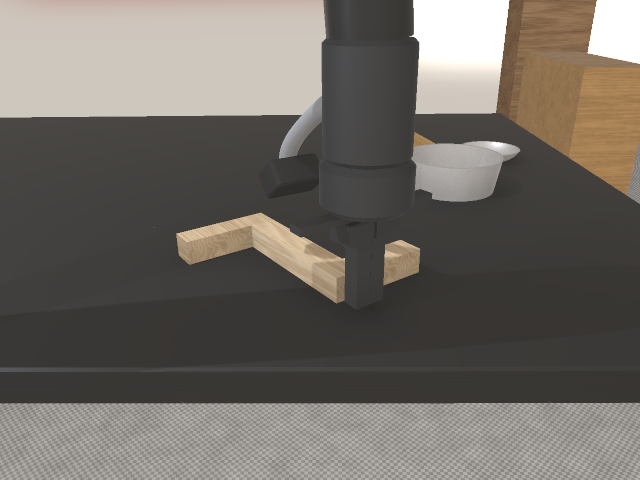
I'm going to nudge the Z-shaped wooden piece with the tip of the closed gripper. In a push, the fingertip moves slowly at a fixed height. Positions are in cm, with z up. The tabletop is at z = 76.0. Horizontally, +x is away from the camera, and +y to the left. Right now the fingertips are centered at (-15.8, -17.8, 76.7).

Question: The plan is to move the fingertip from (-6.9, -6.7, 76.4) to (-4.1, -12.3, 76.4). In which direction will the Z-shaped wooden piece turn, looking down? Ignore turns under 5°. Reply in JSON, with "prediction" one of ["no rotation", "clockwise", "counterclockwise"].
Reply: {"prediction": "clockwise"}
